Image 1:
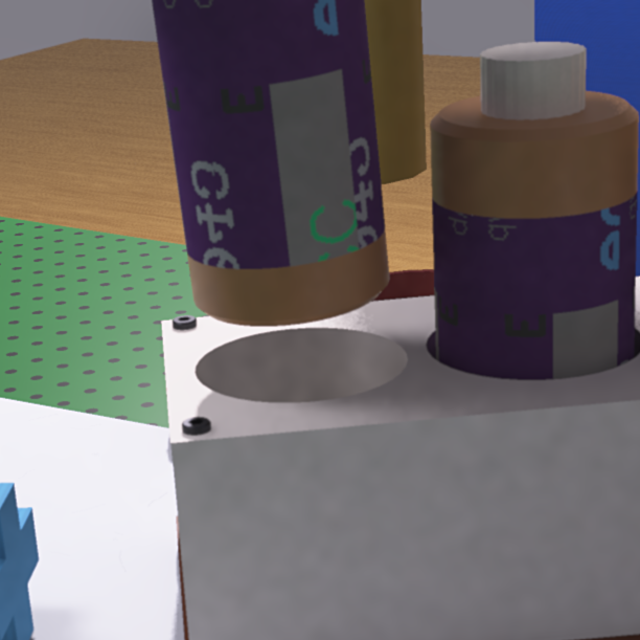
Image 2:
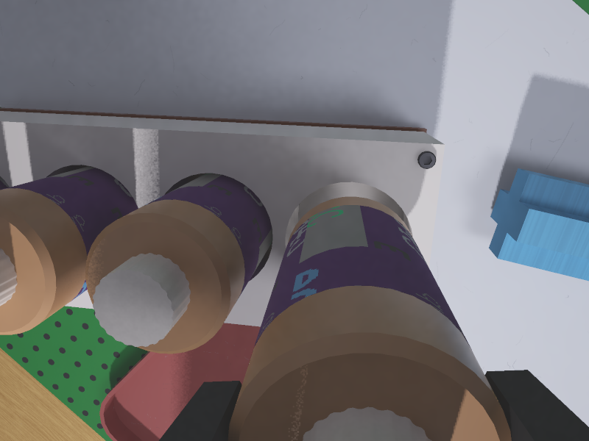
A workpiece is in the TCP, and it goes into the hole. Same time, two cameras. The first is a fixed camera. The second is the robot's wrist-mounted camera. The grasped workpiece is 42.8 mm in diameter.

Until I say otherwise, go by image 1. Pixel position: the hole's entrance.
(300,362)
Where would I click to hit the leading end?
(292,295)
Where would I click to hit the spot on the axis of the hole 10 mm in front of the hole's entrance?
(297,320)
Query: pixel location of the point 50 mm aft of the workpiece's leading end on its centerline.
(265,67)
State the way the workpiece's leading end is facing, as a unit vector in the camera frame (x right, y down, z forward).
[0.14, 0.92, 0.36]
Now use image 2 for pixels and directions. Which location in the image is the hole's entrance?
(347,244)
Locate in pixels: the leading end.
(349,257)
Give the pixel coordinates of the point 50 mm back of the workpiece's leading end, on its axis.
(355,333)
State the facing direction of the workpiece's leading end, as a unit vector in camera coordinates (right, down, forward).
[0.09, -0.27, 0.96]
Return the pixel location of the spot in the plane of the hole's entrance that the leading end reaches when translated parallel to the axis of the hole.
(350,241)
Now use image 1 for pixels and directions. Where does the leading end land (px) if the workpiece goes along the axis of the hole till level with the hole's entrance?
(296,365)
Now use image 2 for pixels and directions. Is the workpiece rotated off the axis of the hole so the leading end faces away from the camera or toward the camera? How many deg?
0°
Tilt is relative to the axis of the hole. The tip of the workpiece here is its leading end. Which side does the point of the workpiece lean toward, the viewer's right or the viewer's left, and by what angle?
The viewer's left, 3°
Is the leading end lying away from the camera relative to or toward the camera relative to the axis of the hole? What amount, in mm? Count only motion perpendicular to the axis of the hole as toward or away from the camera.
toward, 1.1 mm
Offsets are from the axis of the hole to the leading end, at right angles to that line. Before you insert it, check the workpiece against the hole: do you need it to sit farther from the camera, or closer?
Farther
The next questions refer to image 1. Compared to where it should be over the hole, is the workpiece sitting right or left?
left
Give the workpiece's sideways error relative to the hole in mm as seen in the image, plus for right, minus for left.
-0.9 mm
